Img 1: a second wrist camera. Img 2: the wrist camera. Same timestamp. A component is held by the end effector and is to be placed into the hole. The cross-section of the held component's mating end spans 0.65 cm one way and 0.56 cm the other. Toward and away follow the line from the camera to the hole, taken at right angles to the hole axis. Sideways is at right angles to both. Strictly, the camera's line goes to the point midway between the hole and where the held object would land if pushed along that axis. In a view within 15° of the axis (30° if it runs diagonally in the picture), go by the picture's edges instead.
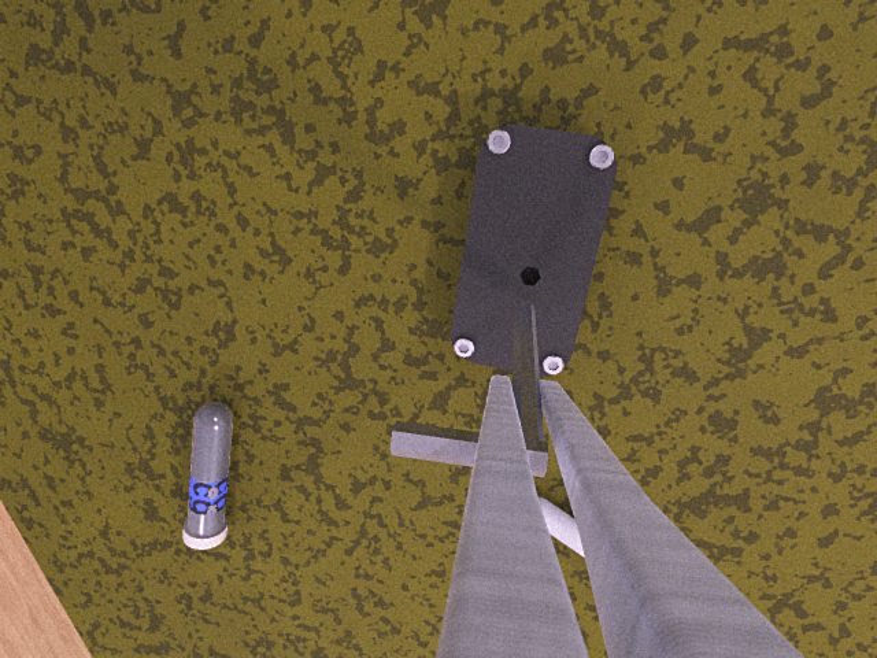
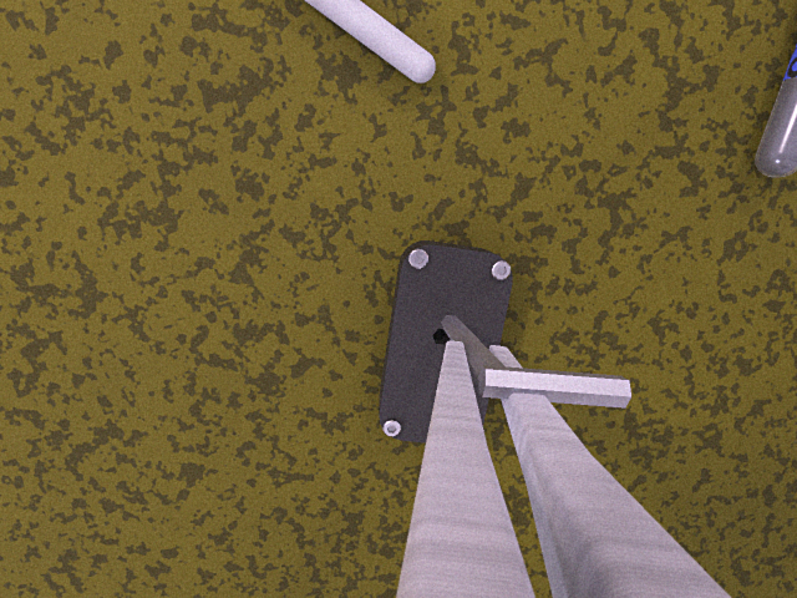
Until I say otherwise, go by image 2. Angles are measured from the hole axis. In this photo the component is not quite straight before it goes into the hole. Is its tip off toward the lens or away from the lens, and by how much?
Away from the lens, 7°
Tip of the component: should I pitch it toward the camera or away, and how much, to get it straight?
Toward, 7°
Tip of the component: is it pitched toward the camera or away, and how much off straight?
Away, 7°
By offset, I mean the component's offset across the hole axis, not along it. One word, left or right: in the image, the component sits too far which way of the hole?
right
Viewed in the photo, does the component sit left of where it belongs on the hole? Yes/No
No
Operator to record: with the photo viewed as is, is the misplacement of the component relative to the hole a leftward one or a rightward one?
Rightward
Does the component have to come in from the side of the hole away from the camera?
No
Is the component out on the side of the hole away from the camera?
No
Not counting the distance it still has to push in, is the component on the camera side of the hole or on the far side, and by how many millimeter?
On the camera side, 6.5 mm.
